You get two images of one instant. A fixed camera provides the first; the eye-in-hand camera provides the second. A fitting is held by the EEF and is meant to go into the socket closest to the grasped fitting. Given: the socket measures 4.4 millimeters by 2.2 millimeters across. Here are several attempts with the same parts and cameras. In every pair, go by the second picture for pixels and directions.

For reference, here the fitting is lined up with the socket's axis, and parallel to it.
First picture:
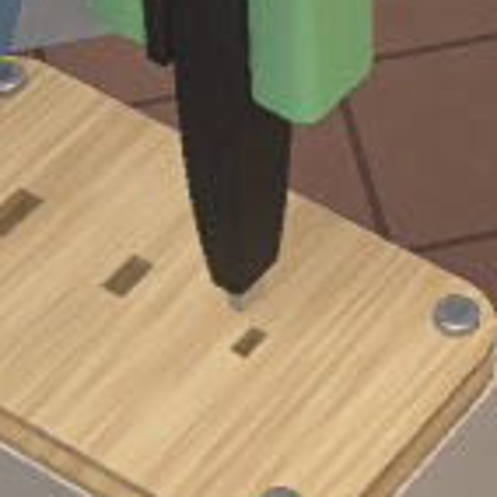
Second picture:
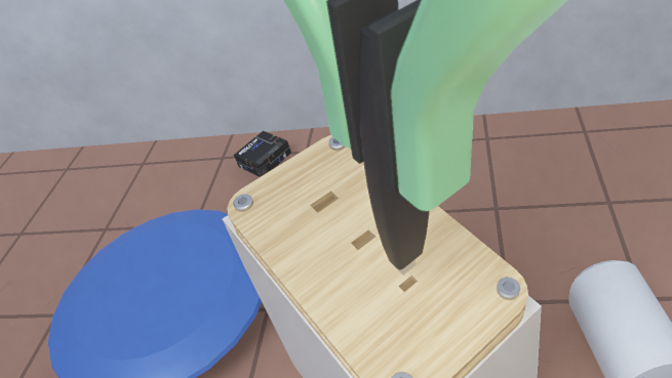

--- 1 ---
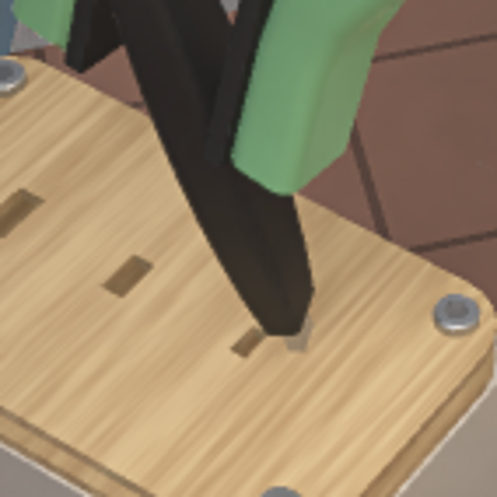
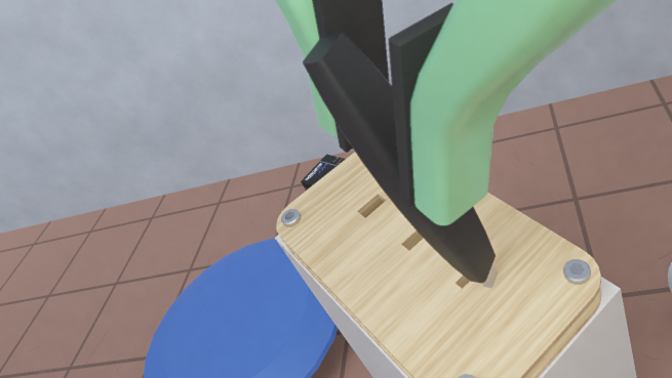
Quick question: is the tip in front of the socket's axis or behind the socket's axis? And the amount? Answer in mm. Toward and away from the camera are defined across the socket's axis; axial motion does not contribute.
2.2 mm in front

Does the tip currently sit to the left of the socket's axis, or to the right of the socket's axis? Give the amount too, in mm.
5.4 mm right

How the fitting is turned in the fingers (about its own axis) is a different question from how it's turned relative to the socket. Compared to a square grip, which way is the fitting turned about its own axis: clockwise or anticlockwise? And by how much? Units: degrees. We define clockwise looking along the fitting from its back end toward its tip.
24° anticlockwise

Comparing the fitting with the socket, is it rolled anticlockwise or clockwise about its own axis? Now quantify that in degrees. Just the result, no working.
21° anticlockwise
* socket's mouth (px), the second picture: (465, 279)
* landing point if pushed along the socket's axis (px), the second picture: (491, 281)
